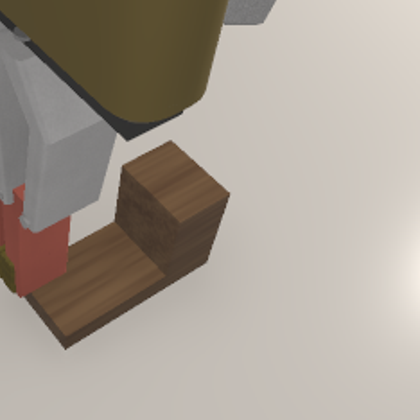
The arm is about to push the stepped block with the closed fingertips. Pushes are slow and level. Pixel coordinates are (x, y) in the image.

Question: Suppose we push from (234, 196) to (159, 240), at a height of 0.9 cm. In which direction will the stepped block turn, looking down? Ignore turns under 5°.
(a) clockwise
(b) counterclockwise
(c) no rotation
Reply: c

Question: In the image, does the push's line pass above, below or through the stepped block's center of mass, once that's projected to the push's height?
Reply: Through it

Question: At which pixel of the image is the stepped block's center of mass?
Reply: (142, 237)

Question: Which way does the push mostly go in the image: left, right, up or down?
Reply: left
